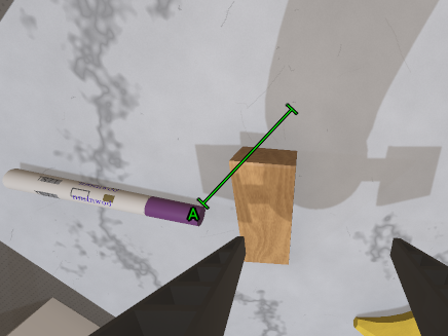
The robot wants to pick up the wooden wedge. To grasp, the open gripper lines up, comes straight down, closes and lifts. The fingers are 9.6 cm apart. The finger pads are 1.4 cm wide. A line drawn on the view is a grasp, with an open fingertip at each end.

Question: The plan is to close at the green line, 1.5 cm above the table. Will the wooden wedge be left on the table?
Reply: Yes
